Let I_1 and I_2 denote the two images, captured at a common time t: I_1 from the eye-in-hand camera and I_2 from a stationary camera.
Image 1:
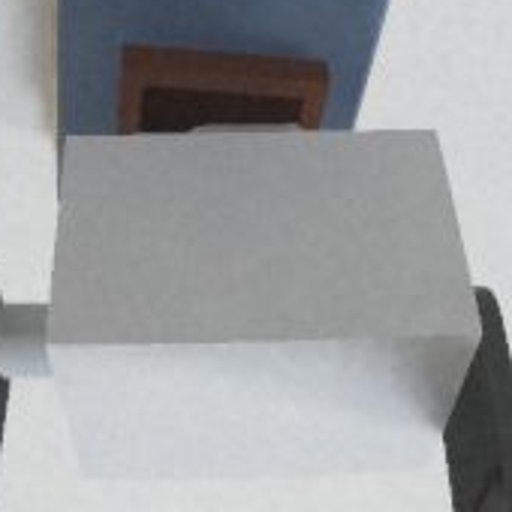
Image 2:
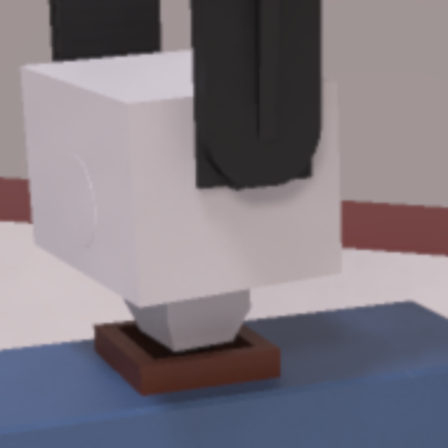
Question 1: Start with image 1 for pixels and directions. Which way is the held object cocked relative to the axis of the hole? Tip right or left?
Left
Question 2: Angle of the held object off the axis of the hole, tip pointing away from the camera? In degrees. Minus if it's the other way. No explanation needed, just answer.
-1
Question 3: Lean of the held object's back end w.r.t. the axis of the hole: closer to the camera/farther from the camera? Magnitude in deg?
1° farther
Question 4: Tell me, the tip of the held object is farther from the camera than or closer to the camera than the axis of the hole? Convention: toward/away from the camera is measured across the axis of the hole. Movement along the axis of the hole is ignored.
Farther
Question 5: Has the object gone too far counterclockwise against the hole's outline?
Yes
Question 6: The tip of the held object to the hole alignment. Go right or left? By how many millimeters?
4.6 mm left
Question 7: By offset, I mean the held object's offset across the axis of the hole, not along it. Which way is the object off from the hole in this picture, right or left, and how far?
Right, 4.6 mm
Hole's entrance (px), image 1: [217, 136]
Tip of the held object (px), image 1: [245, 150]
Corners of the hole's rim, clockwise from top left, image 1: [142, 85], [304, 98], [285, 182], [135, 170]
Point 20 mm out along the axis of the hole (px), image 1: [216, 231]
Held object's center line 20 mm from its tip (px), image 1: [251, 248]
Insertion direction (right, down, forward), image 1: [0.00, -0.71, 0.70]
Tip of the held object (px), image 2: [186, 335]
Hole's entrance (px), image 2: [184, 336]
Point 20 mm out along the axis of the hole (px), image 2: [179, 231]
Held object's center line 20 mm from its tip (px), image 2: [180, 229]
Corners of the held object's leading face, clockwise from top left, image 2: [140, 329], [196, 319], [232, 340], [174, 351]
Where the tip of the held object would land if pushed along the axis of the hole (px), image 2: [186, 343]
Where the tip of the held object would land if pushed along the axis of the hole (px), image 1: [245, 143]
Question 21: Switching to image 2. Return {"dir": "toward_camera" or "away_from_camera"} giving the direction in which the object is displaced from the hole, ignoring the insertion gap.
{"dir": "toward_camera"}
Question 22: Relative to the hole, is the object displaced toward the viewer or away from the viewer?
Toward the viewer
